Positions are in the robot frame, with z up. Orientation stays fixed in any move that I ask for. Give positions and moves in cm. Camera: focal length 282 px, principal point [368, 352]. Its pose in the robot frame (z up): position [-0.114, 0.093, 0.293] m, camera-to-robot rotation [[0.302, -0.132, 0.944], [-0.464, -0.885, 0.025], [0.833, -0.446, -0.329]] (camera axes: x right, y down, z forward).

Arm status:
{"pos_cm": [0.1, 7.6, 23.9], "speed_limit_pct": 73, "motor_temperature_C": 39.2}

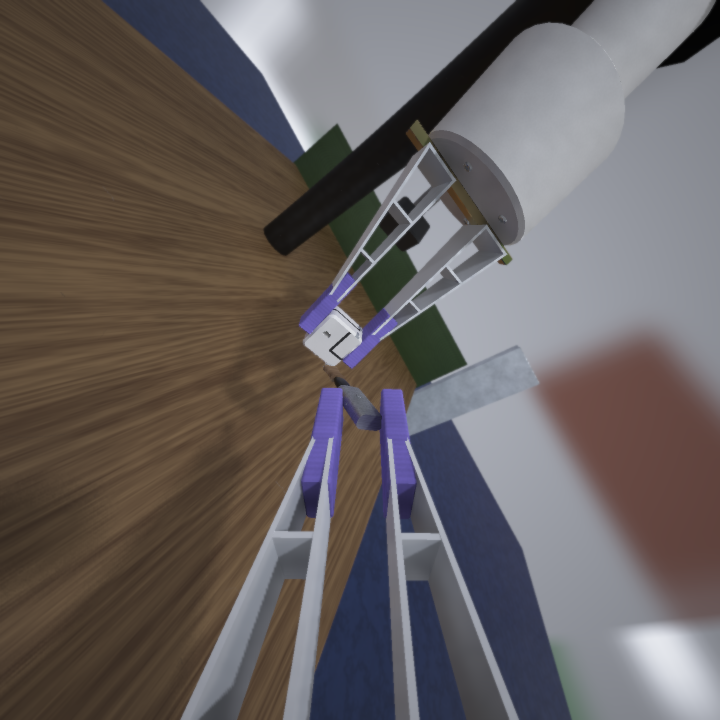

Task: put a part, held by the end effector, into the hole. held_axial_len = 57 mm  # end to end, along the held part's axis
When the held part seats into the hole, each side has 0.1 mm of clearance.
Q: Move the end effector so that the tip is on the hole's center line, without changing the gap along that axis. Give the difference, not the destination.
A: [-0.3, 0.6, 0.0]

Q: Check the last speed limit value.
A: 73%
